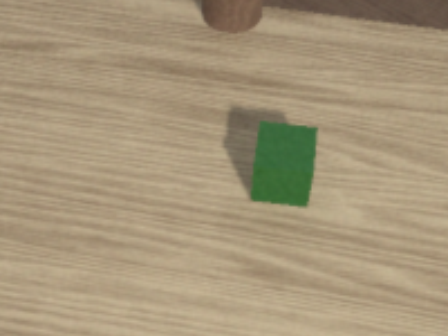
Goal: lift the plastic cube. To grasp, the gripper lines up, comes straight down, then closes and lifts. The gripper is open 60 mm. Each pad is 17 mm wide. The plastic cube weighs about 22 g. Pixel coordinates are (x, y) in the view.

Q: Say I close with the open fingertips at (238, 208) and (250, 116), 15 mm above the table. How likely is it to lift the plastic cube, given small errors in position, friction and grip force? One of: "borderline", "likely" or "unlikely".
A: borderline
